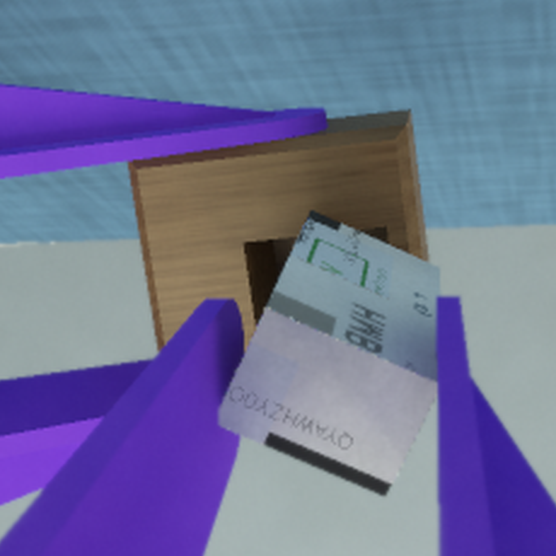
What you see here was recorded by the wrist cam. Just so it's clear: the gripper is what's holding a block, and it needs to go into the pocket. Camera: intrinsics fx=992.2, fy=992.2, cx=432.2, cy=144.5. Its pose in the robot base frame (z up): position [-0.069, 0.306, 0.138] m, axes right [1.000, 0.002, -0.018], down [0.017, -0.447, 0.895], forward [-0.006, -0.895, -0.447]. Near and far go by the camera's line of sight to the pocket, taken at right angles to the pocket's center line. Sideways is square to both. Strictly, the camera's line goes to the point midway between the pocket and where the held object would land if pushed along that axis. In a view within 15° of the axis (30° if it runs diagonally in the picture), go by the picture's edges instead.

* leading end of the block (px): (355, 282)
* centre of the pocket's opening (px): (321, 284)
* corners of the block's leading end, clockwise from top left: (311, 209), (440, 267), (397, 352), (270, 296)
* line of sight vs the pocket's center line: 17°
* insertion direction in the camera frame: [0.01, -0.14, 0.99]
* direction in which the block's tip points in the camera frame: [0.00, -0.20, 0.98]
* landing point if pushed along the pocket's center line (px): (355, 280)
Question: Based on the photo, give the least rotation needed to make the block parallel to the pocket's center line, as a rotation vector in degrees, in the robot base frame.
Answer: [-3, 0, 0]
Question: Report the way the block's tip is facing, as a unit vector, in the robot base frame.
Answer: [-0.01, -0.79, -0.61]
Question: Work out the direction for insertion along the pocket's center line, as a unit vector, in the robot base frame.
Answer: [0.00, -0.82, -0.57]
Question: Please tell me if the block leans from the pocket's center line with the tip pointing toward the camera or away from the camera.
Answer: toward
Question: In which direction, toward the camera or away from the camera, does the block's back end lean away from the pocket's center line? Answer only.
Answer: away
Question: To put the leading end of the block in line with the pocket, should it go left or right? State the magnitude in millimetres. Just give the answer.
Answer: left, 4.7 mm
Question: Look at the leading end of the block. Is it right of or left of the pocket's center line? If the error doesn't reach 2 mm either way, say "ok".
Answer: right
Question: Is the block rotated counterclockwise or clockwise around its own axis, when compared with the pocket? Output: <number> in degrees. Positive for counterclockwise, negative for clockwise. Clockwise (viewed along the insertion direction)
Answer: -32
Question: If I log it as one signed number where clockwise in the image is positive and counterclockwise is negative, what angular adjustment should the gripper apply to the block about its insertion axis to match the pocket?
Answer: -32°
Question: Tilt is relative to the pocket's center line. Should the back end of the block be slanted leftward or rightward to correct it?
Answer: It should be slanted leftward.
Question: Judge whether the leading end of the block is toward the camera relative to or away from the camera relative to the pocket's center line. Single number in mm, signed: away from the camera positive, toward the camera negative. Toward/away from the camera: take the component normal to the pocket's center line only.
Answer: -2.5
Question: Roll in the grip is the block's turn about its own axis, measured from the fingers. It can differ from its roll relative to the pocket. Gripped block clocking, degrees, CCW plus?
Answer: -26°
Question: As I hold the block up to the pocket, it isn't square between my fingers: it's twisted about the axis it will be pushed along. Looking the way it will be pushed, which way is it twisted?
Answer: Clockwise
